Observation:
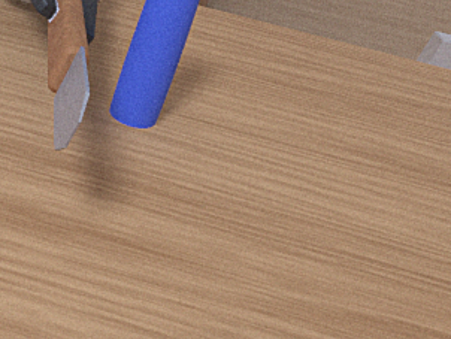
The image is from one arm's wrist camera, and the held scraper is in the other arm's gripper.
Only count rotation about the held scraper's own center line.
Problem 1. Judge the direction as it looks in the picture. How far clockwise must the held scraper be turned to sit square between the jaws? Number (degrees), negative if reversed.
14
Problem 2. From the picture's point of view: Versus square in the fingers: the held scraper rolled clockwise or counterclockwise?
counterclockwise
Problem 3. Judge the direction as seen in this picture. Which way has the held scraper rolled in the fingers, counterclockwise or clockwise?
counterclockwise
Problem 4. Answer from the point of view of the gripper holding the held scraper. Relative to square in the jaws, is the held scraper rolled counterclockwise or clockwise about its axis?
clockwise
